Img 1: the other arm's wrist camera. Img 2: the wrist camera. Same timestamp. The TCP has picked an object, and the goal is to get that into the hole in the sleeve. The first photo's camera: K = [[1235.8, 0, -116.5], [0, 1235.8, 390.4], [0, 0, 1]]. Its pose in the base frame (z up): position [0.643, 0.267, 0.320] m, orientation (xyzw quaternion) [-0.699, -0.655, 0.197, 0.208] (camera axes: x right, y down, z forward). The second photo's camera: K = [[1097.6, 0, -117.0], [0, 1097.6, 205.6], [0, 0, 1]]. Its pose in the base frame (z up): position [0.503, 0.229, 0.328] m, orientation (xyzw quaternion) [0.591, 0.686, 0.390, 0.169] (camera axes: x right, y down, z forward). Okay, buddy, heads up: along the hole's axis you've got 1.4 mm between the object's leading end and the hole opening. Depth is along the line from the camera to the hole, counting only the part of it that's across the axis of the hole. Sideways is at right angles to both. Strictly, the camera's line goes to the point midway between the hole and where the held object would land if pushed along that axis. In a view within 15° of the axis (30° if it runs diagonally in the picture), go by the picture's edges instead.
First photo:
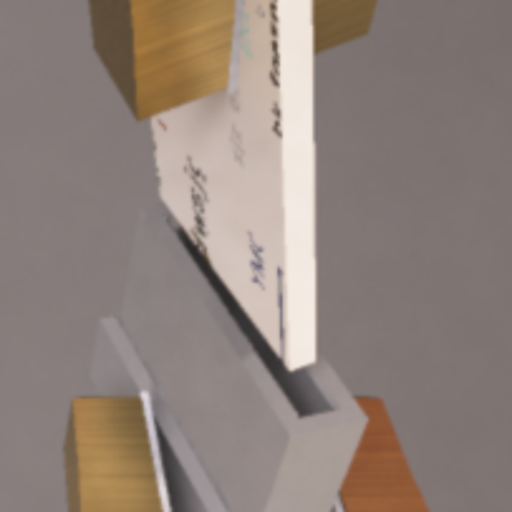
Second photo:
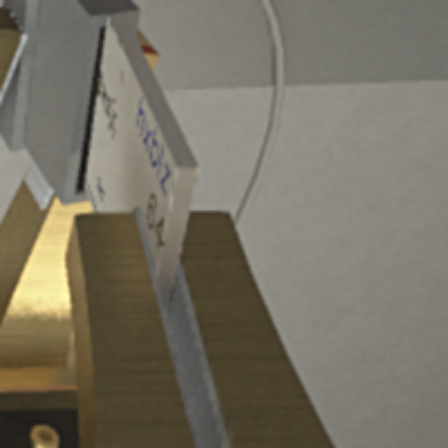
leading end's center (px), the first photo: x=231, y=273
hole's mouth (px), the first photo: x=244, y=303
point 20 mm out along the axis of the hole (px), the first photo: x=300, y=94
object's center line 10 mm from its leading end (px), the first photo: x=224, y=179
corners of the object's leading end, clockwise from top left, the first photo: x=160, y=198, x=182, y=189, x=315, y=362, x=289, y=372
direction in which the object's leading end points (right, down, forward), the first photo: [0.25, 0.66, 0.71]
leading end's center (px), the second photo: x=104, y=105
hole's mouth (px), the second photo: x=99, y=113
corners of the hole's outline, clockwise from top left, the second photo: x=102, y=28, x=124, y=25, x=96, y=189, x=76, y=193
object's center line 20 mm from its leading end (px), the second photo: x=140, y=198
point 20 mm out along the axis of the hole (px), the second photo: x=173, y=211
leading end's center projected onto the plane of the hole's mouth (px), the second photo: x=99, y=98
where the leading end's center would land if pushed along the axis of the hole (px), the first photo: x=228, y=286
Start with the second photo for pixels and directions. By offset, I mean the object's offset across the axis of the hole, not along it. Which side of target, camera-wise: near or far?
Near.
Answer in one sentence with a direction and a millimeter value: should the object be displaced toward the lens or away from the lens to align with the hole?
It should be displaced 2.0 mm away from the lens.
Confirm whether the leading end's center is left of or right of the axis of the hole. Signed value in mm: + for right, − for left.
1.1
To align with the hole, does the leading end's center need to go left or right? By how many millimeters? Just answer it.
1.1 mm left
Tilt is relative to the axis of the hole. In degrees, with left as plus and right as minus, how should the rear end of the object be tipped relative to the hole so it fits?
-8.6°
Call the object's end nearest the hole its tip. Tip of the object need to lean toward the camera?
Yes
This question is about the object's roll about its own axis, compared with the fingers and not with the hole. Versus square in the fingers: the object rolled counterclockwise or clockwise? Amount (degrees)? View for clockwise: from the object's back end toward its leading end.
0.0 degrees
